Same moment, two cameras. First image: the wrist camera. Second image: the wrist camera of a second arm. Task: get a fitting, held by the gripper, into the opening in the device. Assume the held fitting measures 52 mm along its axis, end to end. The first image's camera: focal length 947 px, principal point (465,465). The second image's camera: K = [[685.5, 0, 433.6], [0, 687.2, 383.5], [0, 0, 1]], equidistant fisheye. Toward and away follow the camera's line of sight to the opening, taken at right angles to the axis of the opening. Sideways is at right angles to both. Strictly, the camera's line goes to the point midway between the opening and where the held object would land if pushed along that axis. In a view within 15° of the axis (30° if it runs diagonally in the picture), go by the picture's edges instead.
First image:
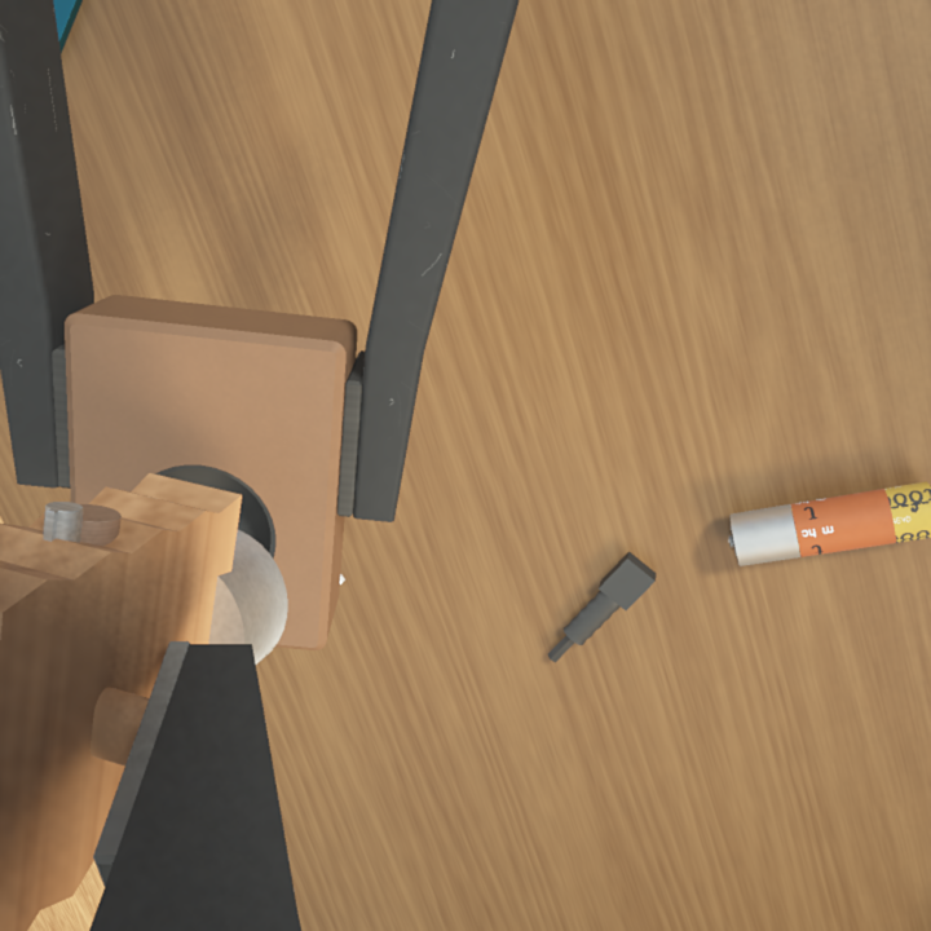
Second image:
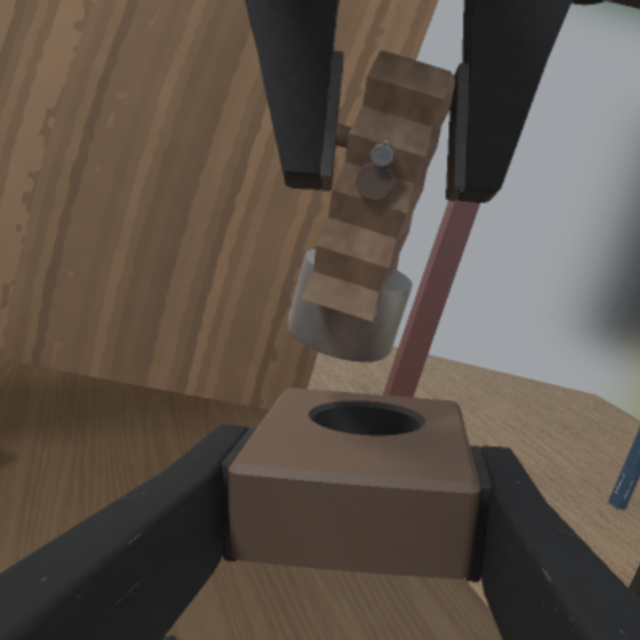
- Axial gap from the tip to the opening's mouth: 14.3 mm
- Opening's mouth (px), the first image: (199,536)
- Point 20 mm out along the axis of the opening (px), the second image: (374,312)
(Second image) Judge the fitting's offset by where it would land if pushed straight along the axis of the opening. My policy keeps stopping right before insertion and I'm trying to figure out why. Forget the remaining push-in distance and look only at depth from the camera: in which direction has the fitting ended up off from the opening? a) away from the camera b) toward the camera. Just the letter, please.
a
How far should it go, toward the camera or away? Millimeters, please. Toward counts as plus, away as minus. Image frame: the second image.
+2.0 mm
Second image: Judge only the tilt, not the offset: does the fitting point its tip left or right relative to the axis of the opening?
Left
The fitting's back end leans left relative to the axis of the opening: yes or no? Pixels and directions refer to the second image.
No
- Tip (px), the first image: (219,596)
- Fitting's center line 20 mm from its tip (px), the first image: (138,648)
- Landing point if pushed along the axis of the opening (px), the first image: (243,550)
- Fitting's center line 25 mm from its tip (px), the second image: (377,211)
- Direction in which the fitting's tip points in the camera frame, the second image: [-0.31, 0.88, 0.37]
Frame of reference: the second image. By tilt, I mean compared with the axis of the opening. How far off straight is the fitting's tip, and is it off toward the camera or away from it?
10°, away from the camera
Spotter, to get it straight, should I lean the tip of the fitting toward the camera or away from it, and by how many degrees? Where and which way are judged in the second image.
Toward the camera, 10°
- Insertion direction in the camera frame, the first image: [0.00, -0.34, 0.94]
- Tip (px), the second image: (338,338)
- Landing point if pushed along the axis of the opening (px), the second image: (334,411)
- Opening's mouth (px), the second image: (367,416)
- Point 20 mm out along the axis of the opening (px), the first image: (157,601)
